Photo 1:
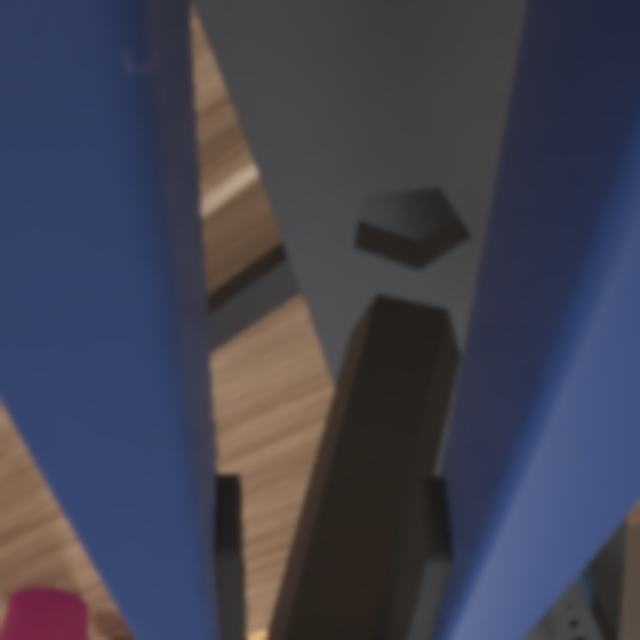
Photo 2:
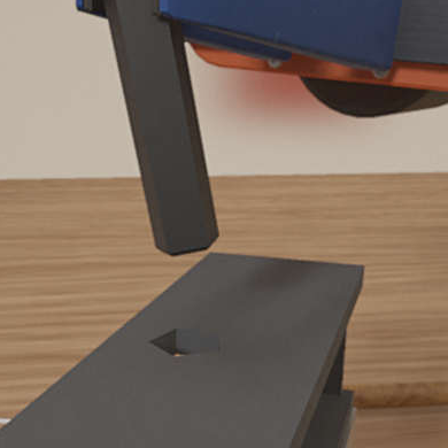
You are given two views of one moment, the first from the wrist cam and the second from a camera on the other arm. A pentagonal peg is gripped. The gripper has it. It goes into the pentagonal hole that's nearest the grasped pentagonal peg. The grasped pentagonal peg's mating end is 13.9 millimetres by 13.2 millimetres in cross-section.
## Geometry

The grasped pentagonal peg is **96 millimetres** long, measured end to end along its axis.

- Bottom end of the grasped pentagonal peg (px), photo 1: [409, 326]
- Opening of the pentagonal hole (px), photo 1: [409, 228]
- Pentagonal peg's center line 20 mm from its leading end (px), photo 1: [377, 453]
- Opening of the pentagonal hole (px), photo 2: [187, 341]
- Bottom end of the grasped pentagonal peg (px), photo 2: [188, 248]
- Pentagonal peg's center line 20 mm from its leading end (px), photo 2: [170, 153]
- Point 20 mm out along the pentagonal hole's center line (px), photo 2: [186, 253]
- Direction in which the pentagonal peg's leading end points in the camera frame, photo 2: [0.18, 0.93, 0.32]
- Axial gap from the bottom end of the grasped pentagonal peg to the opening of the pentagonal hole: 21 mm
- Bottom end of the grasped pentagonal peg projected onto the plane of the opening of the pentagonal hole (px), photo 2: [189, 339]
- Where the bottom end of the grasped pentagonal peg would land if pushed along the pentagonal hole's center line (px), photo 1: [407, 219]
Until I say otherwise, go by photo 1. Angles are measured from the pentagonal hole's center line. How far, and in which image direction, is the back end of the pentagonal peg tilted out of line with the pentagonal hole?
11° to the left
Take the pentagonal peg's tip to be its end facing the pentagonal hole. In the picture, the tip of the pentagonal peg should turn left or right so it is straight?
left
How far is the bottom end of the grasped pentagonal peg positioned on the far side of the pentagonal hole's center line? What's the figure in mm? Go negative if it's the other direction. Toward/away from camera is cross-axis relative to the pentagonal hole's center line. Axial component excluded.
-2
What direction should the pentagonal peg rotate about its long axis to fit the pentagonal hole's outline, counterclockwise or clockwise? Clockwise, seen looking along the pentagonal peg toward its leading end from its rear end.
Counterclockwise
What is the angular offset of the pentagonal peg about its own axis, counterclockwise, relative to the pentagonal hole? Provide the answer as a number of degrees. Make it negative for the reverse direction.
-15
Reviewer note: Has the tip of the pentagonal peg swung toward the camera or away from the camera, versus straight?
The tip has swung 2° toward the camera.
